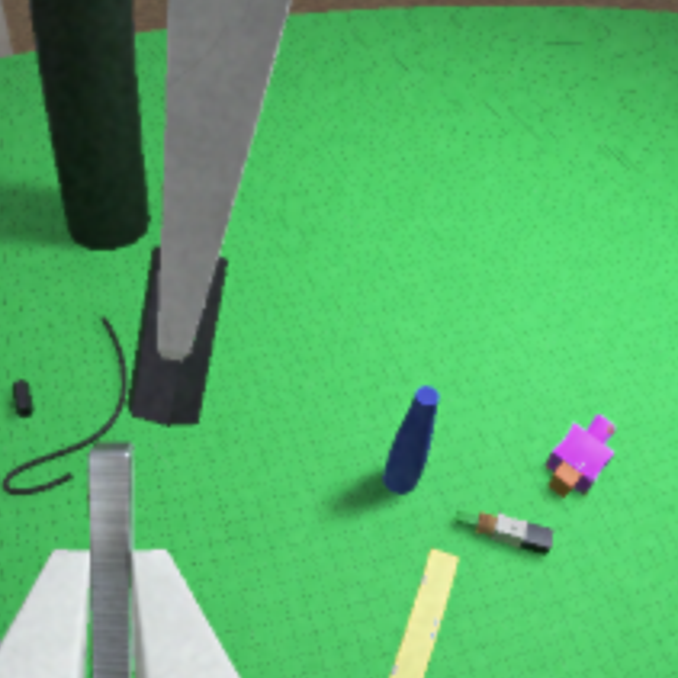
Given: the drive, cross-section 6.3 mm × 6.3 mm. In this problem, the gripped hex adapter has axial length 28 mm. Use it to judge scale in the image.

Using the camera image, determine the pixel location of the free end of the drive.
(111, 446)
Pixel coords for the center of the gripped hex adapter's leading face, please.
(161, 415)
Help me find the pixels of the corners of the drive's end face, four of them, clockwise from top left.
(97, 440), (130, 441), (126, 452), (91, 451)
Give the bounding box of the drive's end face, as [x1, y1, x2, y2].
[91, 440, 130, 452]
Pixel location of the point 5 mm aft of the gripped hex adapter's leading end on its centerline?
(166, 387)
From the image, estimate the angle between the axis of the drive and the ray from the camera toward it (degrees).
72.6°
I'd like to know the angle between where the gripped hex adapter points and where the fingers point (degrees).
0.0°
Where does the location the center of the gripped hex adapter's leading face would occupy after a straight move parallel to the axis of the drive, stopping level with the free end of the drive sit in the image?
(161, 421)
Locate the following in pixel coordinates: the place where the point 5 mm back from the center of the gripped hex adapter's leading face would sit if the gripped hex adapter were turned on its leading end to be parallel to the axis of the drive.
(162, 386)
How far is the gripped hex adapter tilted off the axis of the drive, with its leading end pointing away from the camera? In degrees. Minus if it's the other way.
0.7
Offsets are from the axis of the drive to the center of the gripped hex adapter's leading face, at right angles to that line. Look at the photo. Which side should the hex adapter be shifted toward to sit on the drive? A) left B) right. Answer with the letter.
A
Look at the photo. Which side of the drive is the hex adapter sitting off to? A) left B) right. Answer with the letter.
B
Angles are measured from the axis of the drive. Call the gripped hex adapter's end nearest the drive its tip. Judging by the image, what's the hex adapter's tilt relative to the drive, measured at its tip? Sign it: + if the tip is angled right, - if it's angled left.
-9.0°
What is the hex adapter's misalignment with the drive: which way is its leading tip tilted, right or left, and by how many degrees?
Left, 9.0 degrees
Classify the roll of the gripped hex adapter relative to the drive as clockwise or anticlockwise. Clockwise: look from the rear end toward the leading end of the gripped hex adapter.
clockwise
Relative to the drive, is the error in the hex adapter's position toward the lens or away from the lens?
Away from the lens
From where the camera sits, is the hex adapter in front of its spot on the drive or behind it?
behind
